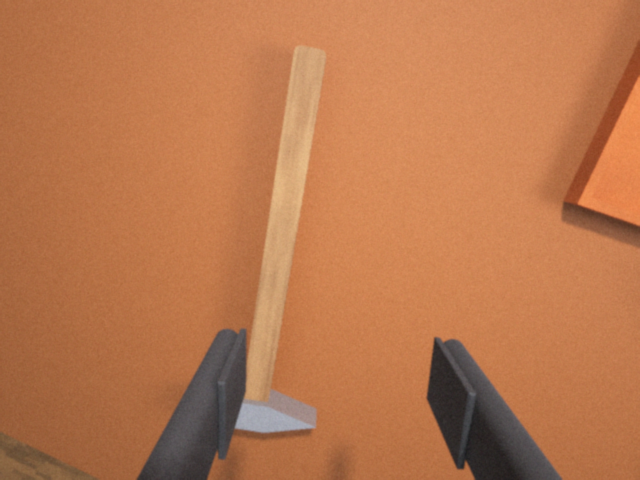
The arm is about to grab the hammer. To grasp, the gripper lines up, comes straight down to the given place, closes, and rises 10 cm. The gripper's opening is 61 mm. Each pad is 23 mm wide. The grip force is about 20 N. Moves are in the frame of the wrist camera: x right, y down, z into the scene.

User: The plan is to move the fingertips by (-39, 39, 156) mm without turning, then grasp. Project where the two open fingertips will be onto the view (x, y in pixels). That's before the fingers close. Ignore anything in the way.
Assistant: (234, 348) and (317, 351)

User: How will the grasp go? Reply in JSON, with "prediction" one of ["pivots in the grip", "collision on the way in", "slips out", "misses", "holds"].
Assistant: {"prediction": "holds"}

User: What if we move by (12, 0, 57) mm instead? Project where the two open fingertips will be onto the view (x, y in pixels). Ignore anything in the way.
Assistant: (294, 323) and (421, 328)

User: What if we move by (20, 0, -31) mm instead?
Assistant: (303, 396) and (542, 407)

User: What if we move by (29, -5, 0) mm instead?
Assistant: (334, 345) and (517, 353)

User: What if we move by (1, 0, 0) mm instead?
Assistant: (250, 359) and (433, 367)

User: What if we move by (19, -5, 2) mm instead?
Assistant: (305, 344) and (485, 352)
